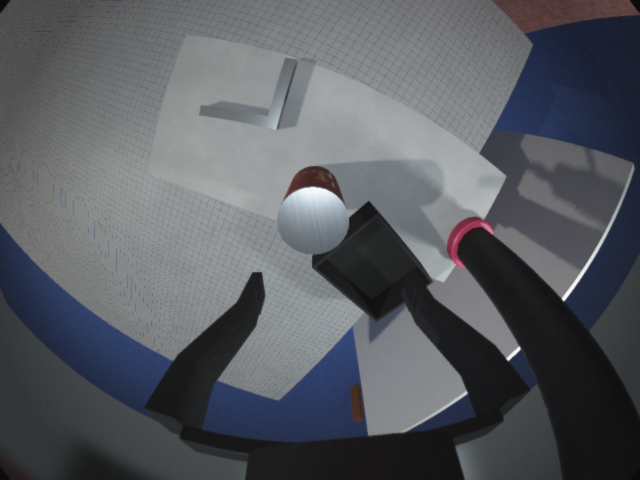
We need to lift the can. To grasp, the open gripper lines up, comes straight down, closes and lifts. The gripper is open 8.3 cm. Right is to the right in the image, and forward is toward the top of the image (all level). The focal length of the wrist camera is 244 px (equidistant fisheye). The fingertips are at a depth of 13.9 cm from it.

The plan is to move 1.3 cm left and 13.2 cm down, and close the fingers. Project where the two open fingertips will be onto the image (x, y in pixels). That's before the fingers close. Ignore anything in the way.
[275, 209] and [353, 209]

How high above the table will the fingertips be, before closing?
8.2 cm

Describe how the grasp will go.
It's held firmly, and lifts cleanly.

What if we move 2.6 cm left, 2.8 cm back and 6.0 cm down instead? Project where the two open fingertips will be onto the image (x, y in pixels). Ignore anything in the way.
[251, 268] and [348, 268]

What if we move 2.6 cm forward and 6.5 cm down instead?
[276, 205] and [382, 206]

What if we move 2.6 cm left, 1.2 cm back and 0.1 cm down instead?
[226, 297] and [358, 299]

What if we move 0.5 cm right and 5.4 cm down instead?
[283, 242] and [389, 242]
